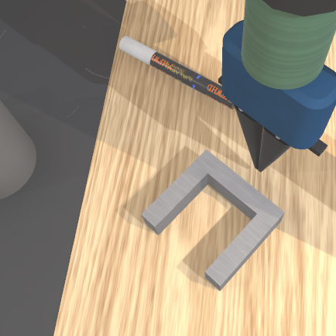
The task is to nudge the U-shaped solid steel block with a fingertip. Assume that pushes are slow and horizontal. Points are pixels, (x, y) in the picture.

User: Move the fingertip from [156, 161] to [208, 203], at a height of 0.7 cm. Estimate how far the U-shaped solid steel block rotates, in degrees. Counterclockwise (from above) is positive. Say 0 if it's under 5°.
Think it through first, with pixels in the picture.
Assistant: In the picture, it goes mostly right.
The center of mass is at [219, 211].
The push's line passes through the center of mass.
Pushing right, through the center of mass, slides it with almost no turn.
Answer: 0
